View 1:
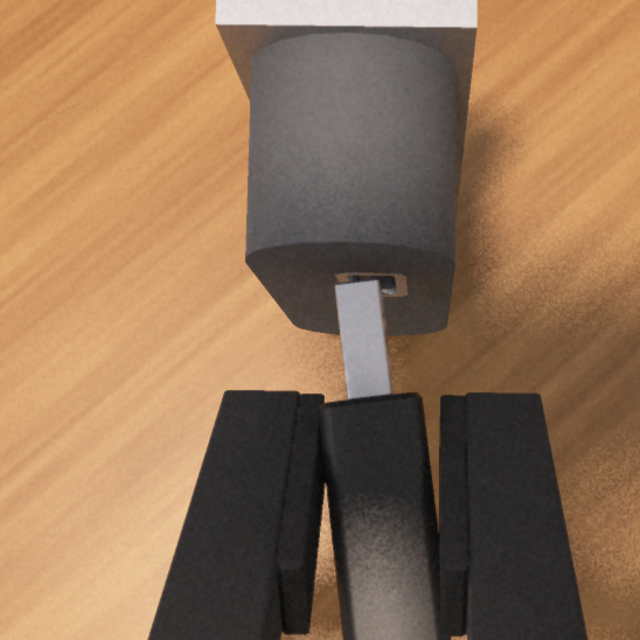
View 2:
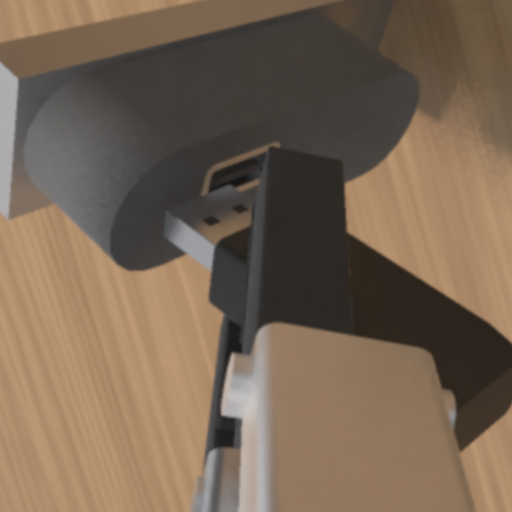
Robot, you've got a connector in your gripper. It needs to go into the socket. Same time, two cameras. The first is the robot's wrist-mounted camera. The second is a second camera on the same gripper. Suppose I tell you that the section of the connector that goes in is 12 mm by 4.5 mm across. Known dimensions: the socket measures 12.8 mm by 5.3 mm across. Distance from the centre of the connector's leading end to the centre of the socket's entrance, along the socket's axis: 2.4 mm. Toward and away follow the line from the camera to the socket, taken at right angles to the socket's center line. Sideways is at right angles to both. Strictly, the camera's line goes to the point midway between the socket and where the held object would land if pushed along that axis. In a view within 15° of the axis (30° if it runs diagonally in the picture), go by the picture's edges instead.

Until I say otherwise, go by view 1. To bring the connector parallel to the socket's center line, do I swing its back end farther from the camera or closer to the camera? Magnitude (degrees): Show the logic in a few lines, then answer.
If it were straight, the connector would be seen about 80° from end-on
It's seen about 80° from end-on
Its back end leans 80 - 80 = 0°
Answer: 0°

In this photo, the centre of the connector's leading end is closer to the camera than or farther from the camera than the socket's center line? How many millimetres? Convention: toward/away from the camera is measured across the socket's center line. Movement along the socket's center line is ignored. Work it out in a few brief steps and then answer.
View 1: tip at (359, 290), socket at (373, 285)
View 2: tip at (196, 209), socket at (241, 173)
Let g be the gap along the axis, d the offset away from view 1's camera, and s the offset to the right in view 1
s ≈ -1.5 mm
In view 1 it looks 0.6 mm out along the axis: 0.98 g + 0.17 d = 0.6
In view 2 it looks 7.9 mm across the axis (down is positive): -0.64 d - 0.76 s = 7.9
Solving: g = 2.4 mm, d = -10.6 mm
Answer: closer, 10.6 mm

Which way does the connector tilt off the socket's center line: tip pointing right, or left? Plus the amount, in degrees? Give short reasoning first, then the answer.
Tip at (359, 290)
30 mm back along its center line: (392, 578)
If it were straight, that would be at (354, 580)
The difference has a component of 38.3 px right
At about 9.81 px/mm, that's 38.3 / 9.81 = 3.9 mm
Its back end leans asin(3.9 / 30) = 7° that way, so its tip points left
Answer: left, 7°

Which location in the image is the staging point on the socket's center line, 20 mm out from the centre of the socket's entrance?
(370, 461)

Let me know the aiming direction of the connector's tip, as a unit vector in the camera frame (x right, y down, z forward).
[-0.12, -0.98, 0.13]

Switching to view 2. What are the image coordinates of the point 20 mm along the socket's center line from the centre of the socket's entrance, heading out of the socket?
(336, 252)

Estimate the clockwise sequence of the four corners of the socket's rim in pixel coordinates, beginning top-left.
(212, 171), (275, 147), (267, 174), (205, 200)

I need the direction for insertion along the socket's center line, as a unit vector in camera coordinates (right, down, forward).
[-0.70, -0.55, 0.46]

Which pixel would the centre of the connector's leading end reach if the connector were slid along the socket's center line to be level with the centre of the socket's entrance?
(185, 199)

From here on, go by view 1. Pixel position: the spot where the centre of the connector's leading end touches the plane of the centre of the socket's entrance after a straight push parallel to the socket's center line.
(360, 267)

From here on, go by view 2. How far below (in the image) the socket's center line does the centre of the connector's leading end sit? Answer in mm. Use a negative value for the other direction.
8.1

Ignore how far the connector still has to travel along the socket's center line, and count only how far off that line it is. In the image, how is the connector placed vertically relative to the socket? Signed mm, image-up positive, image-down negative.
-8.1 mm

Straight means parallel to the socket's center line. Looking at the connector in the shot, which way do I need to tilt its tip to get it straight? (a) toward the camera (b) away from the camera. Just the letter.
a
